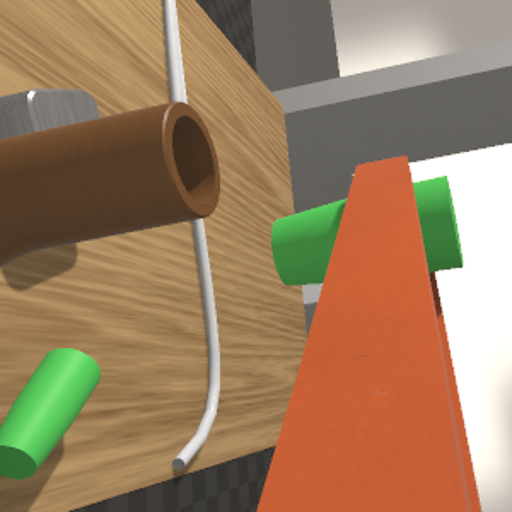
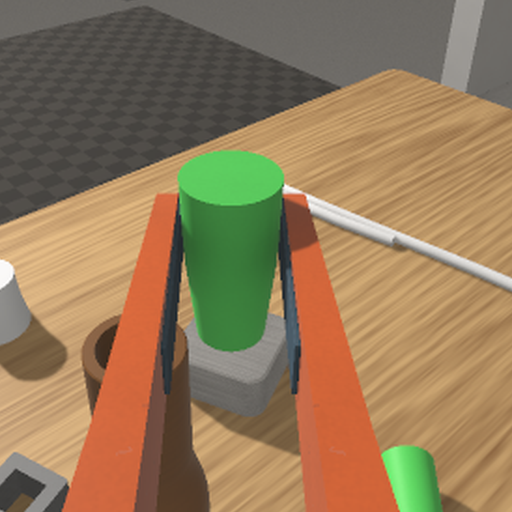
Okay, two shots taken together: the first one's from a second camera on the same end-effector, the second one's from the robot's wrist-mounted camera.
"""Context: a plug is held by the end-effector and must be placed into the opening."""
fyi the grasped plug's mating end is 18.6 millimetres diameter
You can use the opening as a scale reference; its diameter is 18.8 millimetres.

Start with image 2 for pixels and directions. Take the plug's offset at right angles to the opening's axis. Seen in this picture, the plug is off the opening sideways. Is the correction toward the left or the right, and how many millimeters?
Toward the left, 21.7 mm
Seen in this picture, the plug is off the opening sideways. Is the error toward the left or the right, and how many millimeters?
Toward the right, 21.7 mm
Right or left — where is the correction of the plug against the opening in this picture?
Left
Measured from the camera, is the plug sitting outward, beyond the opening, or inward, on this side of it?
Inward
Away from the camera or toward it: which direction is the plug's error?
Toward the camera.
